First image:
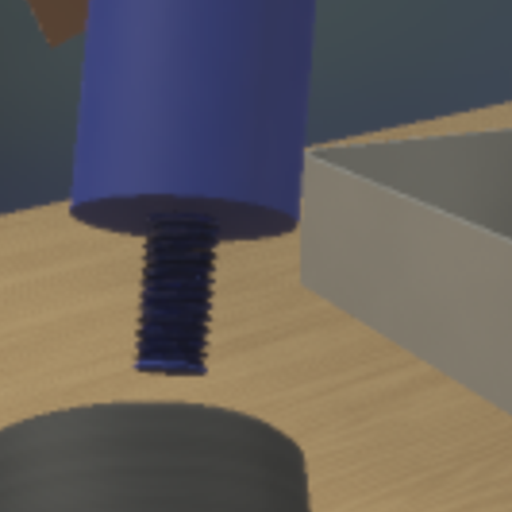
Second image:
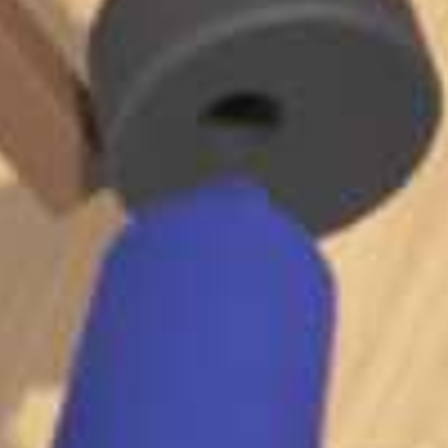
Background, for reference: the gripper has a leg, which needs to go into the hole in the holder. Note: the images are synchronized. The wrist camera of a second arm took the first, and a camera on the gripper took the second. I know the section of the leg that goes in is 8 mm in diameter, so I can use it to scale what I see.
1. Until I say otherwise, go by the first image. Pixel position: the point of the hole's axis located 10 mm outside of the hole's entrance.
(135, 358)
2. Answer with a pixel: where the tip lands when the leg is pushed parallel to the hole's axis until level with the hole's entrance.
(175, 454)
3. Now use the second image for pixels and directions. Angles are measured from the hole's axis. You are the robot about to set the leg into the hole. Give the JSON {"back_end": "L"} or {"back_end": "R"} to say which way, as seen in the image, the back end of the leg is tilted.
{"back_end": "L"}
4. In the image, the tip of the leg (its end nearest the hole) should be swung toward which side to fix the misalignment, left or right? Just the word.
left
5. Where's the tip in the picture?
(233, 210)
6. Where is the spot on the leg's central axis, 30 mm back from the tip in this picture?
(197, 389)
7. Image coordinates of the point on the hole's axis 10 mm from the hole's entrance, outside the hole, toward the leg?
(257, 192)
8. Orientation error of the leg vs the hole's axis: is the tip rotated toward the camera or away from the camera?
Away
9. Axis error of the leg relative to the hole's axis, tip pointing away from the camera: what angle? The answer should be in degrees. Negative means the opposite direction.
16.2
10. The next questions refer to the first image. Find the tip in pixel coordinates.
(169, 372)
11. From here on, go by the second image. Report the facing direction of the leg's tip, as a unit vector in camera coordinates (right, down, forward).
[0.24, -0.62, 0.74]
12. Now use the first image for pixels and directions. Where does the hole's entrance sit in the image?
(140, 449)
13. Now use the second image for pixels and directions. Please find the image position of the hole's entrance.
(240, 125)
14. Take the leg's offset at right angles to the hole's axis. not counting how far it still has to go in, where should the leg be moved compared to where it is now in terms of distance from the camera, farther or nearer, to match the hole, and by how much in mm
nearer, 3 mm
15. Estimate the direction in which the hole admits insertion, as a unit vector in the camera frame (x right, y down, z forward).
[-0.06, -0.78, 0.63]
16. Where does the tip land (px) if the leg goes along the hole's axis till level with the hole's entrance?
(218, 150)
